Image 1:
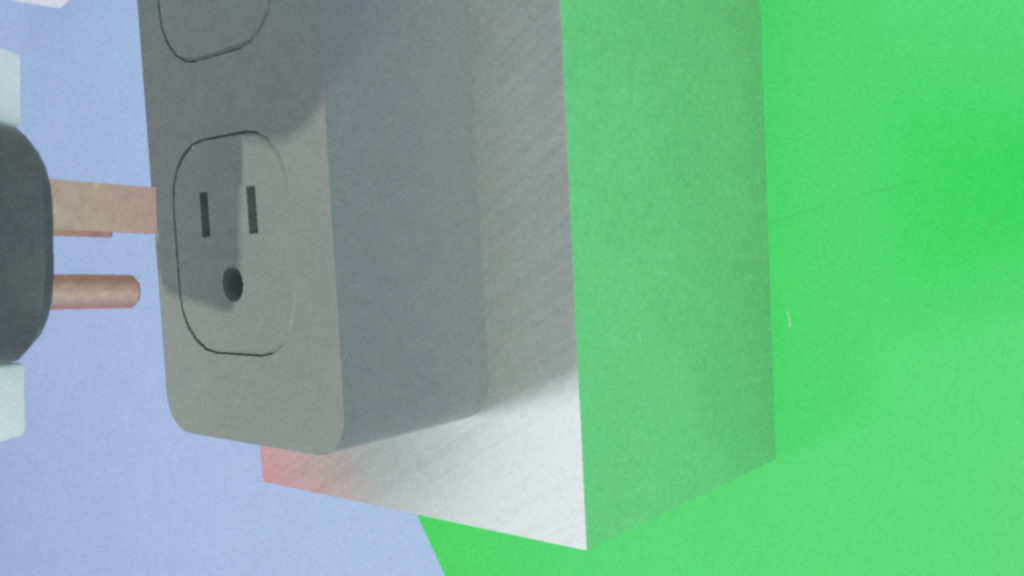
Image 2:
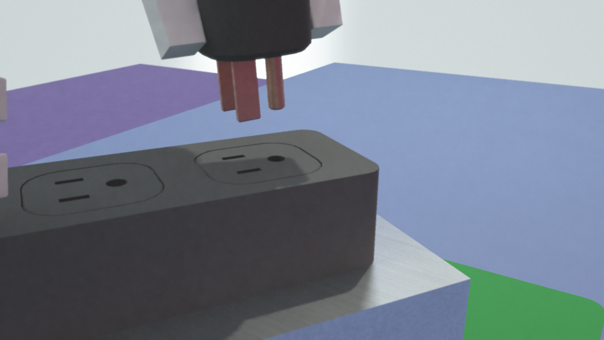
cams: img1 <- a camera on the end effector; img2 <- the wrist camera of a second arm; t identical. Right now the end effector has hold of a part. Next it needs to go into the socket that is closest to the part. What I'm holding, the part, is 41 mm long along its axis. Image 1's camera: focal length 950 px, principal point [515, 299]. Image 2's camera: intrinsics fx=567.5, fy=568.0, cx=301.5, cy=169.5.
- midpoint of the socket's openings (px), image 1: [230, 245]
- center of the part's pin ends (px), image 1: [133, 249]
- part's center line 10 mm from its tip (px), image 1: [62, 247]
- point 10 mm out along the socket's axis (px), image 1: [170, 248]
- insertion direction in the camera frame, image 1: [0.64, -0.08, 0.76]
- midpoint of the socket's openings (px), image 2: [257, 161]
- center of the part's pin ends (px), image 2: [257, 111]
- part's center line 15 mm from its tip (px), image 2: [253, 58]
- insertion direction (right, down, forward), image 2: [-0.01, 0.94, 0.35]
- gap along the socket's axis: 15.1 mm
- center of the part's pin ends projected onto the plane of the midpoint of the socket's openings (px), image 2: [258, 162]
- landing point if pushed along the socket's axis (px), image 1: [226, 245]
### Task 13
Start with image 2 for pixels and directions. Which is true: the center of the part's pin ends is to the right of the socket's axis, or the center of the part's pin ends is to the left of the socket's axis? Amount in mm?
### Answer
0.3 mm right
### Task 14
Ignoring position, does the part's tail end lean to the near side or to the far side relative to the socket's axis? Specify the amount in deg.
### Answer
1° to the near side
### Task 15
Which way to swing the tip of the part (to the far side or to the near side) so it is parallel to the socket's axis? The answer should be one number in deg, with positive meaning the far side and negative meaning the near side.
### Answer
-1
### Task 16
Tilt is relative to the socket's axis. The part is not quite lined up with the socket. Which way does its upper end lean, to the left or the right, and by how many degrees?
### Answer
To the left, 4°
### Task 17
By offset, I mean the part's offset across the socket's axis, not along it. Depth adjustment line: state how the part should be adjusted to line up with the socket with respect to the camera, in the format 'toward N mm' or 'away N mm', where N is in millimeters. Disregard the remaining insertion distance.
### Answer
away 0.9 mm
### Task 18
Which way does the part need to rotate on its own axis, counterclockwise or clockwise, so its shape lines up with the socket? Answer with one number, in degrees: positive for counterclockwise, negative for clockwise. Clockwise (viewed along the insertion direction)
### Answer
0
